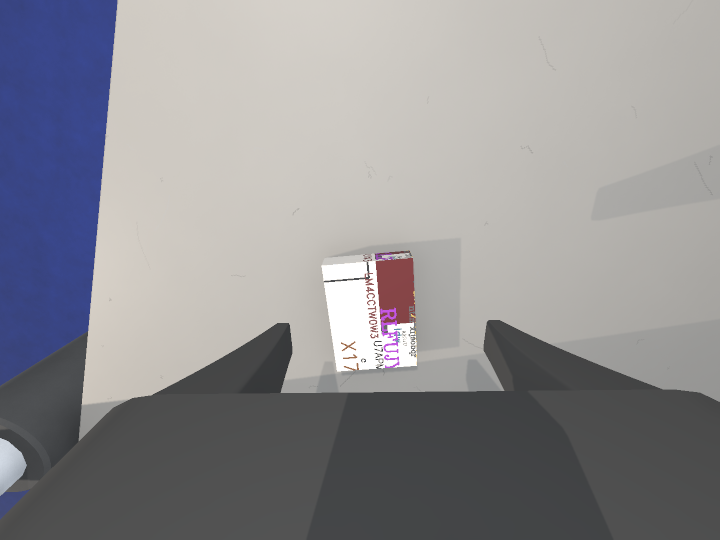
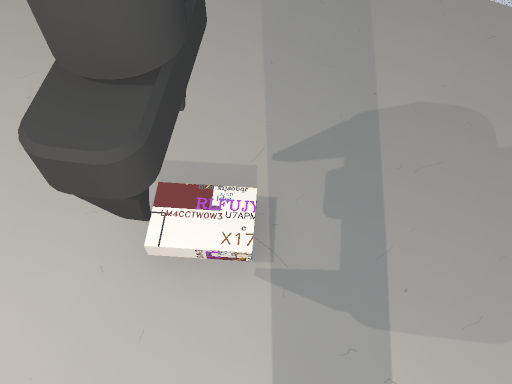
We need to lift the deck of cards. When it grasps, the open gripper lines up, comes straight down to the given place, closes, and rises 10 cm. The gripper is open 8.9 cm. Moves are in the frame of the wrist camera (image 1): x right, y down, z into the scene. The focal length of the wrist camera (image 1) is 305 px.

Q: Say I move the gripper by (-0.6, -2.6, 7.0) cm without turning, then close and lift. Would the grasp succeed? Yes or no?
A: Yes

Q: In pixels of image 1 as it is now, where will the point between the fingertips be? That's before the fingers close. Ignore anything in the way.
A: (370, 276)
